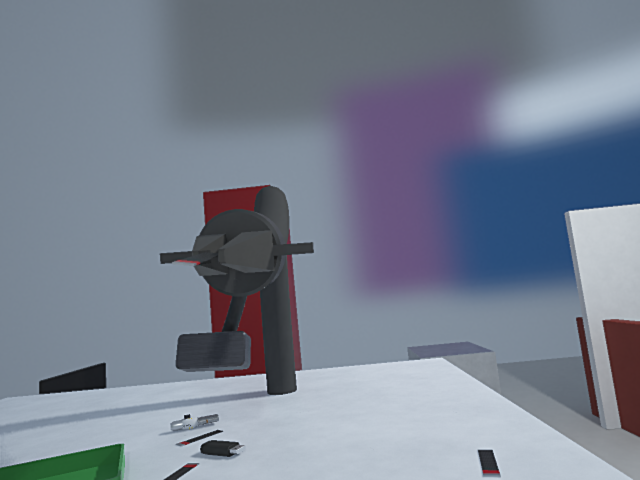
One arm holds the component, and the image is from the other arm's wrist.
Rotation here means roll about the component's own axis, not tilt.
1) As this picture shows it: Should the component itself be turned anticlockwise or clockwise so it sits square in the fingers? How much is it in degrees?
9° anticlockwise

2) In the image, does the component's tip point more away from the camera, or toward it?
toward
